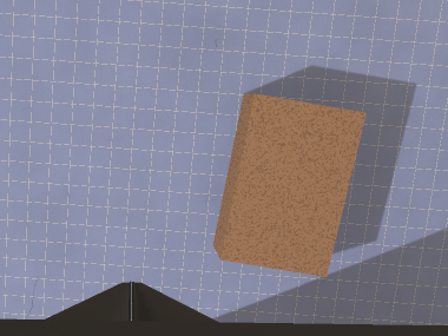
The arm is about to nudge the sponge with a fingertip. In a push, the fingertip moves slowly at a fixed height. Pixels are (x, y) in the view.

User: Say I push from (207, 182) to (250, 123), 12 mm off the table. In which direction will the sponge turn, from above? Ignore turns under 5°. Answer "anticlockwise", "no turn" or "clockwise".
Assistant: clockwise

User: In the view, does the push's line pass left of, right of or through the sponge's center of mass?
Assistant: Left of it

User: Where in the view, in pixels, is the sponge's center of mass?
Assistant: (284, 183)

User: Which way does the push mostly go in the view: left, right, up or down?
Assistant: up
